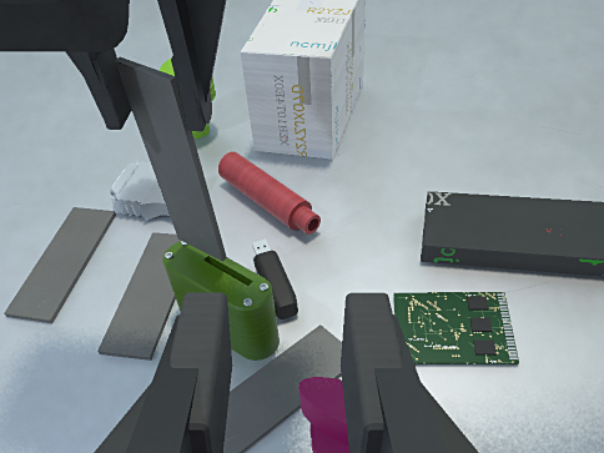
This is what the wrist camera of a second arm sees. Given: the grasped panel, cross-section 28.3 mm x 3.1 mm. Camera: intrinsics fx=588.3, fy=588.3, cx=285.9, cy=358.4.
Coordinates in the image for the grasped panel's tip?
(202, 248)
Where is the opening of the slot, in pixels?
(227, 270)
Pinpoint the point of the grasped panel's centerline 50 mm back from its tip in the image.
(173, 159)
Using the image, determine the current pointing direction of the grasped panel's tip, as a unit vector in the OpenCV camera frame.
[0.11, 0.56, 0.82]
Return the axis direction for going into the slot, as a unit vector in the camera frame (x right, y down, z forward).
[0.08, 0.58, 0.81]
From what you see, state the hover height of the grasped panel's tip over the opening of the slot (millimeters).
5.2 mm
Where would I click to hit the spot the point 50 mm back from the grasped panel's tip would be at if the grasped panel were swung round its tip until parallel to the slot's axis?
(177, 156)
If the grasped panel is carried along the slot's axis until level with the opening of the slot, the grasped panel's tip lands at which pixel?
(204, 256)
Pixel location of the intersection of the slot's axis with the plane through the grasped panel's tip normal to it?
(225, 262)
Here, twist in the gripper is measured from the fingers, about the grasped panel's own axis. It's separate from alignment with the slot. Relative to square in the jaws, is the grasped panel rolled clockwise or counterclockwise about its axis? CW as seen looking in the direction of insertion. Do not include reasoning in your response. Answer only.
Clockwise
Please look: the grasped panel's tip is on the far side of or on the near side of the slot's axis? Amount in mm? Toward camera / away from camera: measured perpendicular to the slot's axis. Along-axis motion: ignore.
Far side, 12.8 mm
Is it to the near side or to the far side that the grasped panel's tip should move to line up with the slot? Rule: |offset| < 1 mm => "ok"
Near side
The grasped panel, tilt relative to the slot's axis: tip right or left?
Right
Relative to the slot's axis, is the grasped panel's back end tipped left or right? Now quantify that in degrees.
Left, 2.1°
